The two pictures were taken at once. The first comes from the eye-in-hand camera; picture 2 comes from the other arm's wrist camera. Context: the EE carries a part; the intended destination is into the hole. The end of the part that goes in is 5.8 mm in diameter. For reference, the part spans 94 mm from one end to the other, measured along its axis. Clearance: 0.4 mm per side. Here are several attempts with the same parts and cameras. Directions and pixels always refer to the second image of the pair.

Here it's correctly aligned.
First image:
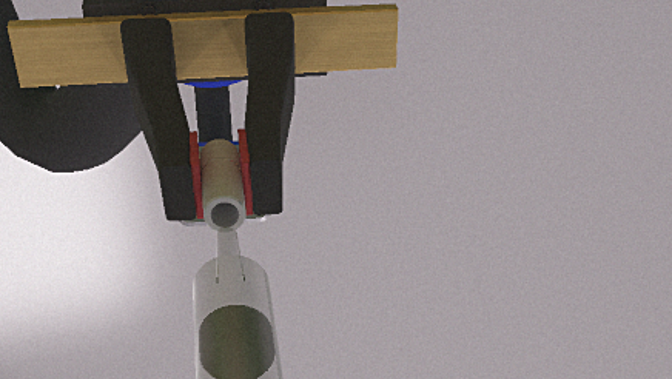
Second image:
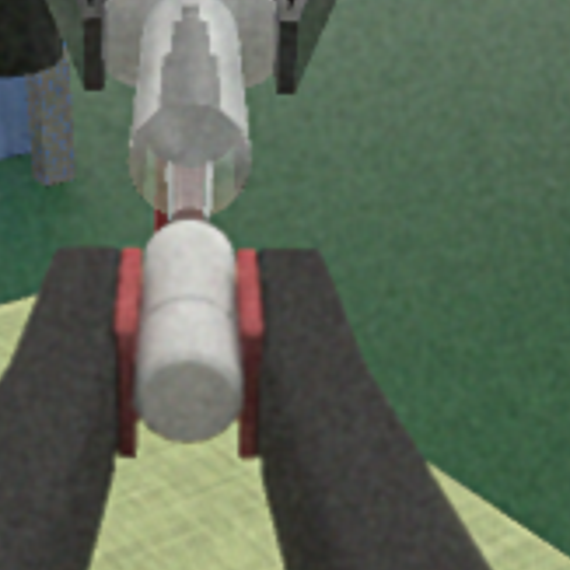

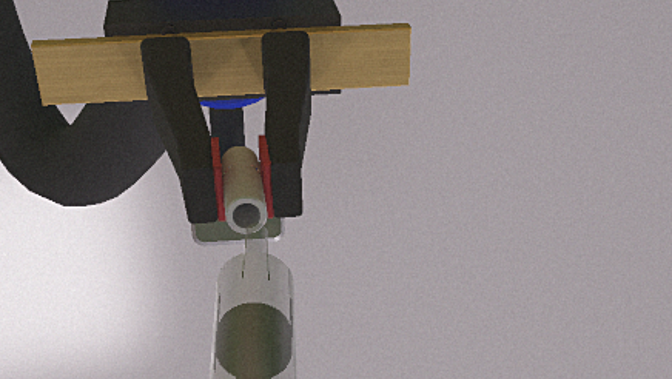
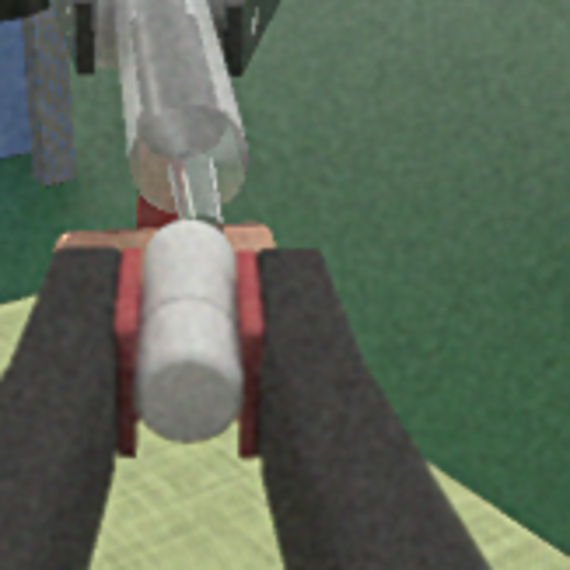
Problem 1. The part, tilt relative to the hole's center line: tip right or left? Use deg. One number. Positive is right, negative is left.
5

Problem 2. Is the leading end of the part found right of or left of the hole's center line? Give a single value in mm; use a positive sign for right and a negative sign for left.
1.6

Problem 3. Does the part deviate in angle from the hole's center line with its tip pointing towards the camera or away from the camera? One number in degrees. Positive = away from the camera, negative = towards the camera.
3

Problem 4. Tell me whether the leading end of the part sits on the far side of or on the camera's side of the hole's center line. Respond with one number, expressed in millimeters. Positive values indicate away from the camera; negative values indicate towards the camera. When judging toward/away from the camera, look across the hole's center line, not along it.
2.2

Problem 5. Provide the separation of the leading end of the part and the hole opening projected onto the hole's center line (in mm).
12.4 mm
